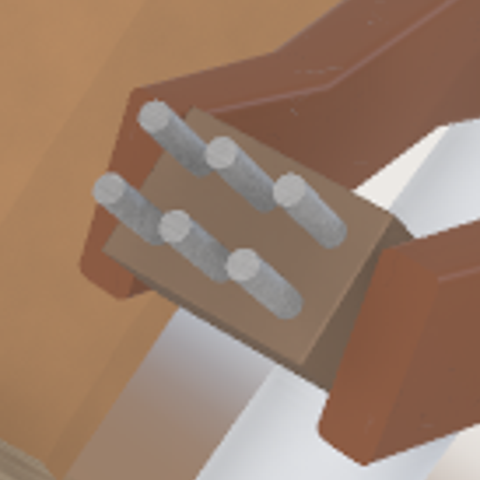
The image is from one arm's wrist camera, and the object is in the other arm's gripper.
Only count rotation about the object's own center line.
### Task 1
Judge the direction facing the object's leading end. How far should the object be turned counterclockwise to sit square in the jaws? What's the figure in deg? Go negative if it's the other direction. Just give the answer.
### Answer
-3
